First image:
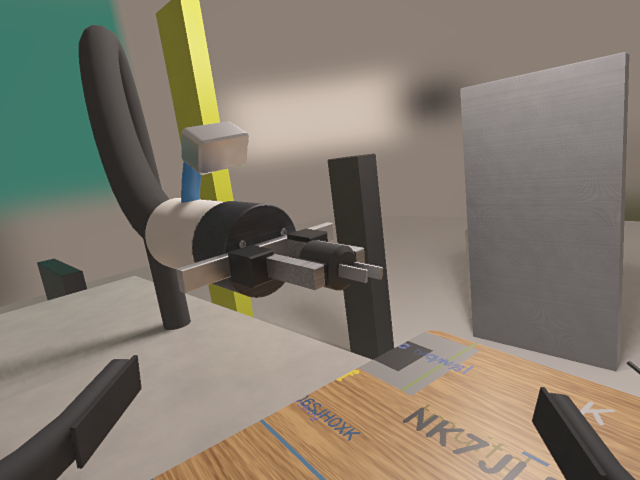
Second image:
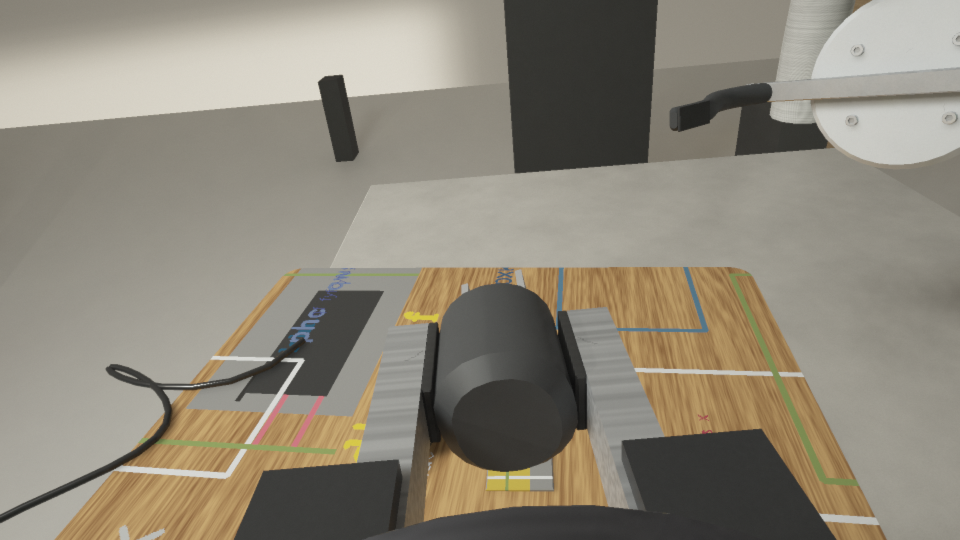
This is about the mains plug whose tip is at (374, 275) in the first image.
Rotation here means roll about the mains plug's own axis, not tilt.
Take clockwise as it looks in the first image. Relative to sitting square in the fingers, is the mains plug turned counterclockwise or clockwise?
Clockwise
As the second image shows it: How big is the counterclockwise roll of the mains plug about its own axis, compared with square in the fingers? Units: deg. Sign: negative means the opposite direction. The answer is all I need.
+11
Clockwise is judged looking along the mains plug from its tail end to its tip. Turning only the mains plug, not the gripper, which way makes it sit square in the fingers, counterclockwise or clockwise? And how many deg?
11° clockwise
